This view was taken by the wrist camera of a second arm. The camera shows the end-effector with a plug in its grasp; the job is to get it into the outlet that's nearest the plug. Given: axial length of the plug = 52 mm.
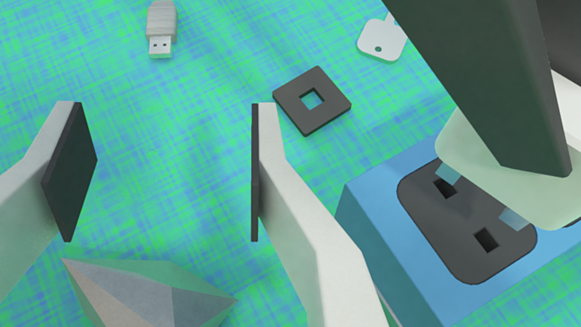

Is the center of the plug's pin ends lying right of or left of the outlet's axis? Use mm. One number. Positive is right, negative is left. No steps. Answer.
-4.4

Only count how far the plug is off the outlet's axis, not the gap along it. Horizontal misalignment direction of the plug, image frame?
left

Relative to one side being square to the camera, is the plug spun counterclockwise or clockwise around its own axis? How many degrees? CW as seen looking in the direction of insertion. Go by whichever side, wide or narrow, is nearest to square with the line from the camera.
8.2 degrees counterclockwise

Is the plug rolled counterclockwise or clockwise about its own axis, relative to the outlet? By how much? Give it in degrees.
19.3 degrees counterclockwise

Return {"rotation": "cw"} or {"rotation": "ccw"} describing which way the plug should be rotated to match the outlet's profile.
{"rotation": "cw"}

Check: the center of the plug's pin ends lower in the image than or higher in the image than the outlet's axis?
lower

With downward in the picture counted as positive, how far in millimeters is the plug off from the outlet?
+2.8 mm
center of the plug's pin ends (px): [477, 197]
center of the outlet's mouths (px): [465, 212]
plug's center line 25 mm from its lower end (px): [514, 162]
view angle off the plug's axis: 30.1 degrees
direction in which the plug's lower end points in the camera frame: [0.00, 0.42, 0.91]
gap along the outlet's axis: 22.8 mm
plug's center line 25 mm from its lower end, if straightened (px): [513, 163]
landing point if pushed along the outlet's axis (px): [453, 220]
